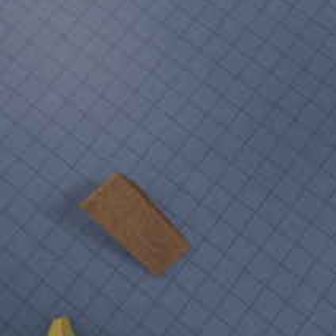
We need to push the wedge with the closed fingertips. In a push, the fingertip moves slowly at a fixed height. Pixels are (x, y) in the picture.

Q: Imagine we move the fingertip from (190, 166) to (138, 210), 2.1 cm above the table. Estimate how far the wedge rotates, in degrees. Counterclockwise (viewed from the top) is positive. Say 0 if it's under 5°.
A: 0
